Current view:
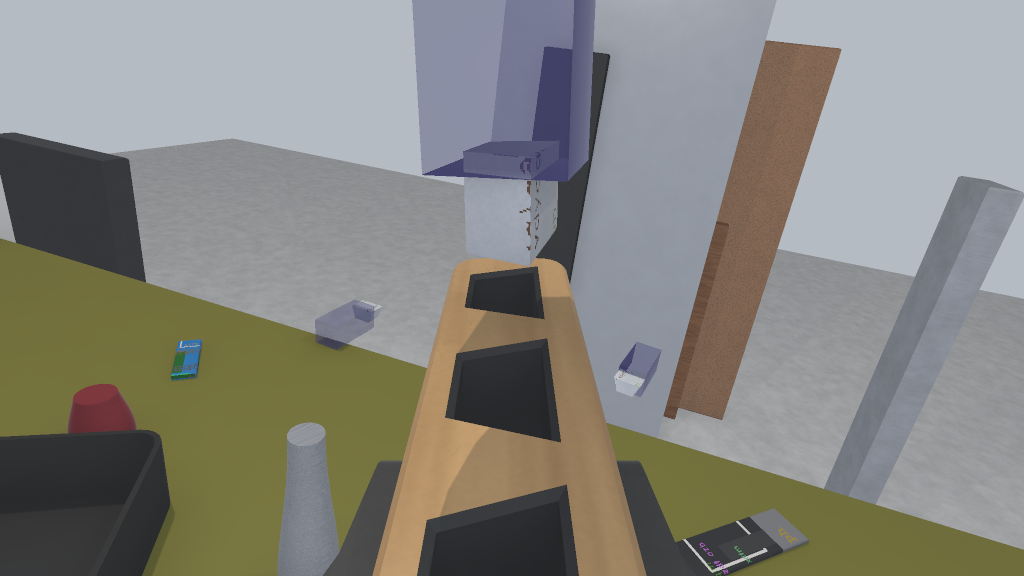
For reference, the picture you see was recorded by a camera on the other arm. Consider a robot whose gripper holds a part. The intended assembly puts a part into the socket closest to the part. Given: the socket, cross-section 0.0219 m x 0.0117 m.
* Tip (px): (511, 244)
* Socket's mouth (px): (504, 289)
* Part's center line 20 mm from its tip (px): (511, 117)
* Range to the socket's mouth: 10.1 cm
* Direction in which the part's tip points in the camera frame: [0.00, 0.94, 0.34]
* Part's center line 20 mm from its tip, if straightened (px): (512, 118)
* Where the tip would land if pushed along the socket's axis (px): (511, 307)

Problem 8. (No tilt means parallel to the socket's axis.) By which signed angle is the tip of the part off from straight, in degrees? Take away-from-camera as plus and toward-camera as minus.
-2°

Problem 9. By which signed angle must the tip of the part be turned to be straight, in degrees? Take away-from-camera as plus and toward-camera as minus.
+2°

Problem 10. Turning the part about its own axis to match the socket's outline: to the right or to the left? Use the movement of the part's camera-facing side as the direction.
Right

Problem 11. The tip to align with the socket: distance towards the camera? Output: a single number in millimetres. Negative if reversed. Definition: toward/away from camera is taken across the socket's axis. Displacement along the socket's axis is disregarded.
-7.8

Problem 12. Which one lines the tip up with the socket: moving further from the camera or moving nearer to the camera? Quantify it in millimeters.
7.8 mm further
